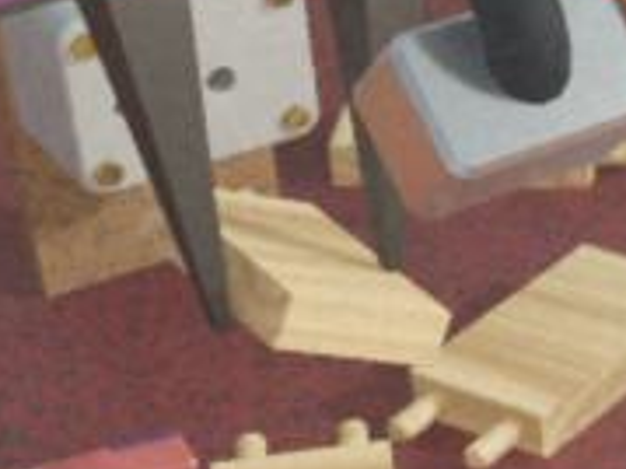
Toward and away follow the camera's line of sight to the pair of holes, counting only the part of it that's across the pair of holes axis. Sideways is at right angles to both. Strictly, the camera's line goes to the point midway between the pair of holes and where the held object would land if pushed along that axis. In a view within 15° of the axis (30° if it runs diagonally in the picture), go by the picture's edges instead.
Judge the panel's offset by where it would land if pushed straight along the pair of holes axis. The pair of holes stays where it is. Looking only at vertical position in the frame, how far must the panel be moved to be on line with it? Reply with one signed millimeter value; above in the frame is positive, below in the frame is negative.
+12.6 mm
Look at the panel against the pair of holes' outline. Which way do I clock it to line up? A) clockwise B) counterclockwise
B
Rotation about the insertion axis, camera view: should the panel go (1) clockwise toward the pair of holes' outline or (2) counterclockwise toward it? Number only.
2
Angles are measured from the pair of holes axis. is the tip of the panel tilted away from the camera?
yes
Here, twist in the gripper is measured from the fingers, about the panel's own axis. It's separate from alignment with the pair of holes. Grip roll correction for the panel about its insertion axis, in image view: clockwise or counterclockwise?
counterclockwise
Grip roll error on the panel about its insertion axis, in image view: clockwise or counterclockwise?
clockwise
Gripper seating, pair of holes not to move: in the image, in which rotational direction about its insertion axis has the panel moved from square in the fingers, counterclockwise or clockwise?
Clockwise
